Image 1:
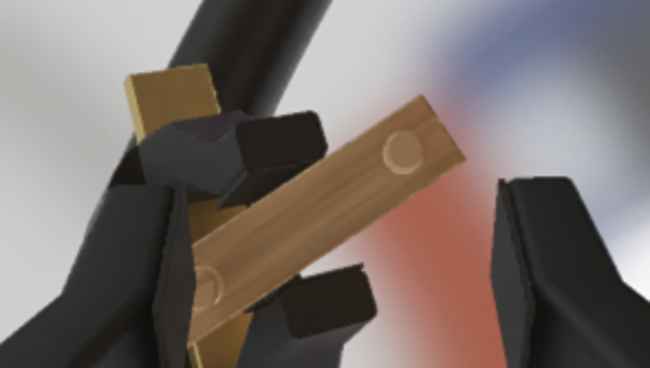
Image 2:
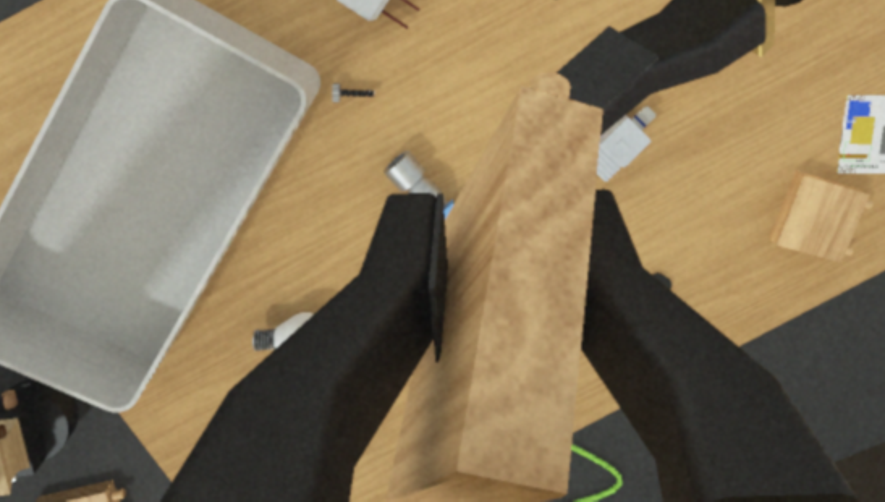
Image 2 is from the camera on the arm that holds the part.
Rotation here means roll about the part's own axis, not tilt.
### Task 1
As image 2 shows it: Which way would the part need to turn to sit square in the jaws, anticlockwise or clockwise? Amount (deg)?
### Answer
17° anticlockwise
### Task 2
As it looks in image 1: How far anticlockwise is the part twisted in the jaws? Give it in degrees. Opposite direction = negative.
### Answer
17
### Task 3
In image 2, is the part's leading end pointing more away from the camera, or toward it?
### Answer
away
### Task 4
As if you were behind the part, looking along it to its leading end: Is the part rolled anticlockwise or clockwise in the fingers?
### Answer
clockwise
